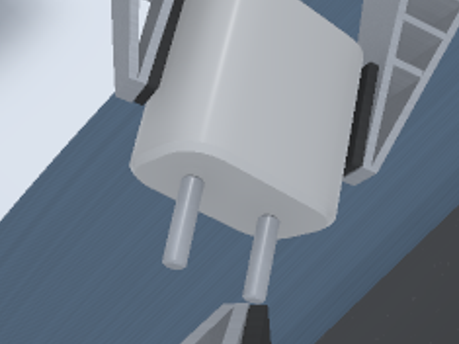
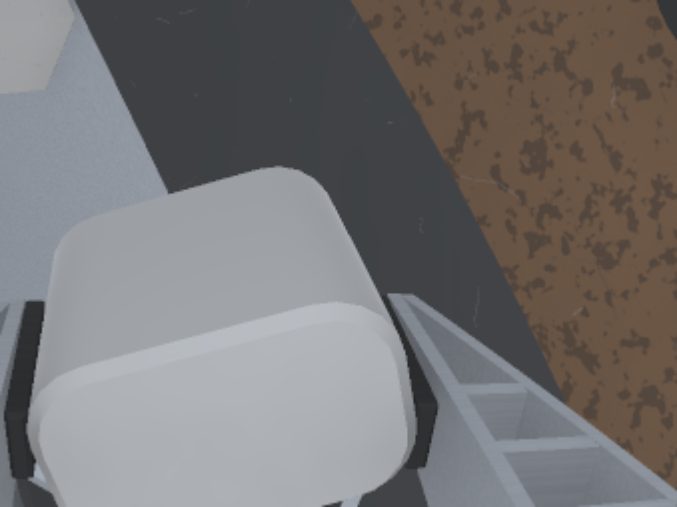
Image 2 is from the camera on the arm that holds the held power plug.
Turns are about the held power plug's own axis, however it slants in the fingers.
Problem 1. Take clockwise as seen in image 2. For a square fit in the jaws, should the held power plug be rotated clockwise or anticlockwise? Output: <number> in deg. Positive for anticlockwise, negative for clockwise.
-16
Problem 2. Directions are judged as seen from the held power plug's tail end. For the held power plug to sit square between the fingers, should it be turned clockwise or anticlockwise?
clockwise
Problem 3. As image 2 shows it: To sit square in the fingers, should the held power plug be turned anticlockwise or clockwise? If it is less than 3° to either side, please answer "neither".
clockwise
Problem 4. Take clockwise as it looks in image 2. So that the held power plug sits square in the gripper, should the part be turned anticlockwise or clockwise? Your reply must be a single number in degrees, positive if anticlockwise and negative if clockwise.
-16
